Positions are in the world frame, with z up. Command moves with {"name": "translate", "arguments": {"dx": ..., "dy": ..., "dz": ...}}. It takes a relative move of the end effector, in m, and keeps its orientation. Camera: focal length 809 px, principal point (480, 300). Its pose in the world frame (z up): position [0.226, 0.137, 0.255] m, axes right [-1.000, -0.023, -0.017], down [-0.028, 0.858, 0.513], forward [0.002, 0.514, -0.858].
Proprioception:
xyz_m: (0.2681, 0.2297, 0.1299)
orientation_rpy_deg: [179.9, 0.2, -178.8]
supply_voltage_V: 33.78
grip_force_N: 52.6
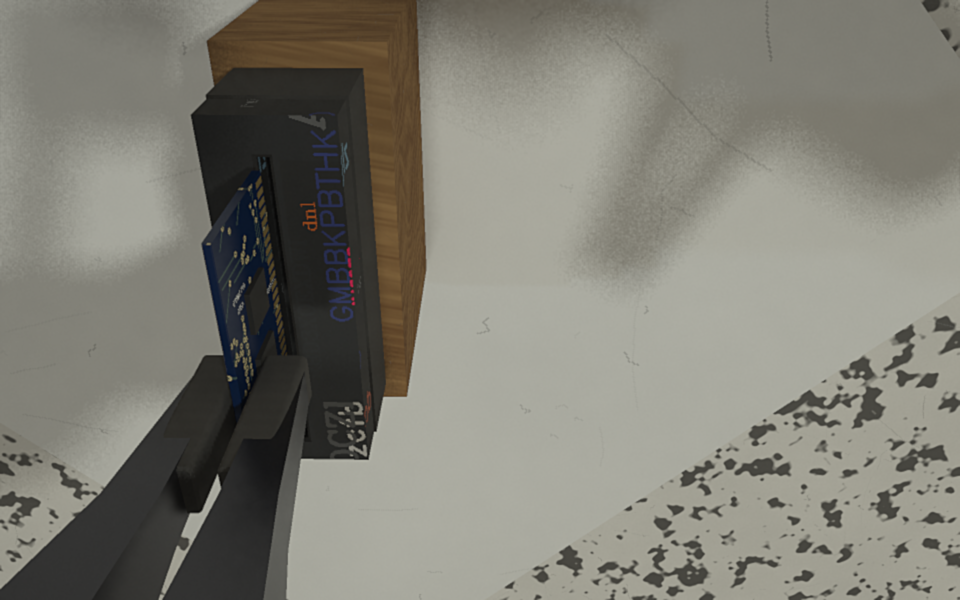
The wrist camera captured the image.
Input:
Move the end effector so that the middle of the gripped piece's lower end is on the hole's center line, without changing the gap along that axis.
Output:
{"name": "translate", "arguments": {"dx": 0.0002, "dy": 0.0002, "dz": 0.0000}}
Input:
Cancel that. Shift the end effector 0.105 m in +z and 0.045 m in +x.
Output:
{"name": "translate", "arguments": {"dx": 0.0450, "dy": 0.0000, "dz": 0.1050}}
